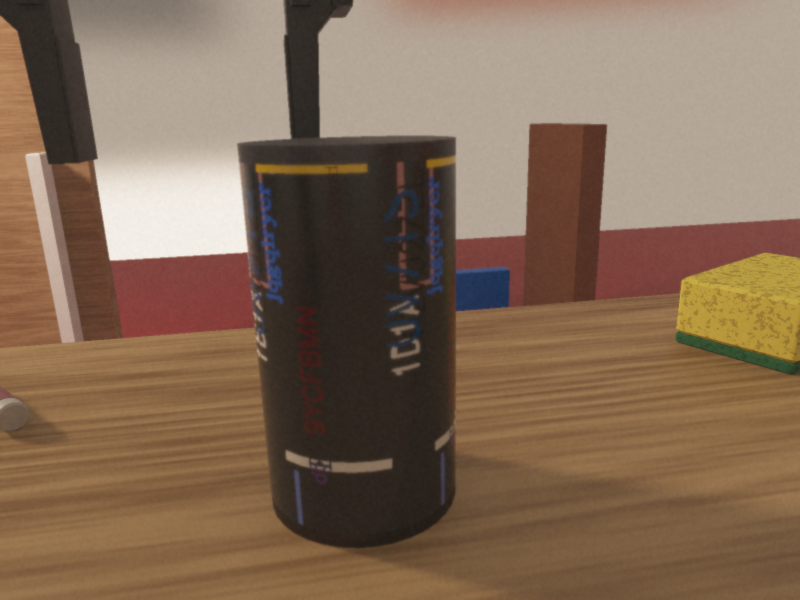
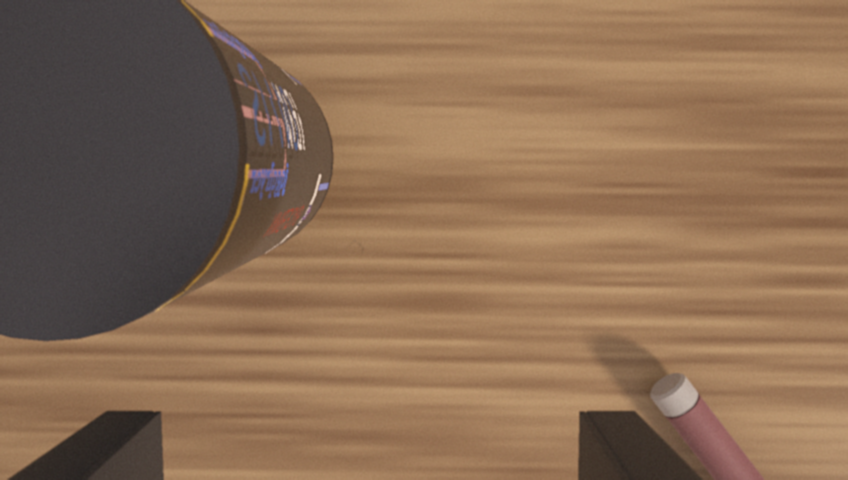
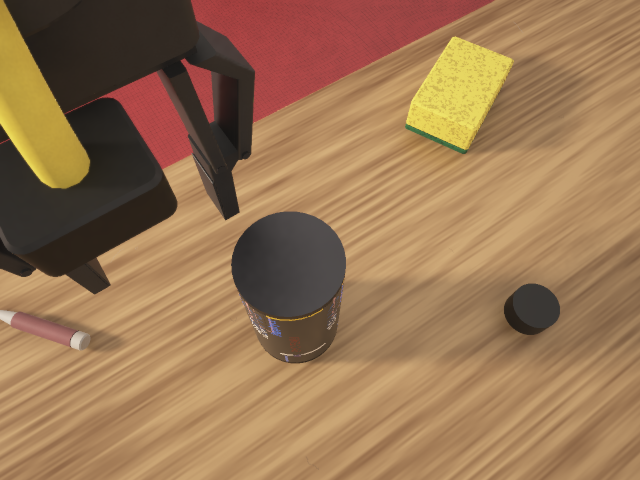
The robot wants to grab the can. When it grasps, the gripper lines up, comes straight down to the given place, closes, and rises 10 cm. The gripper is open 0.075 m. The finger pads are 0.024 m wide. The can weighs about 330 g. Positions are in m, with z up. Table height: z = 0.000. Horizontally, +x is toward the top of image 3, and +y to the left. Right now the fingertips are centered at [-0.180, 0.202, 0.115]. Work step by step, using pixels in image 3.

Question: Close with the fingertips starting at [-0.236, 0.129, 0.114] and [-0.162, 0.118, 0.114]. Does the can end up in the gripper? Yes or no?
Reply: Open fingertips: [278, 329] and [299, 212]
Their height above the table: 0.114 m
Way in: clear.
The fingers overlap it by 0.008 m from their tips.
Width at the pads: 0.065 m
Once gripped, the pads press on it head-on.
Weight: about 330 g
Center of mass: [293, 296], 0.001 m horizontally from the middle of where it's gripped
The pads can hold that.
Answer: Yes
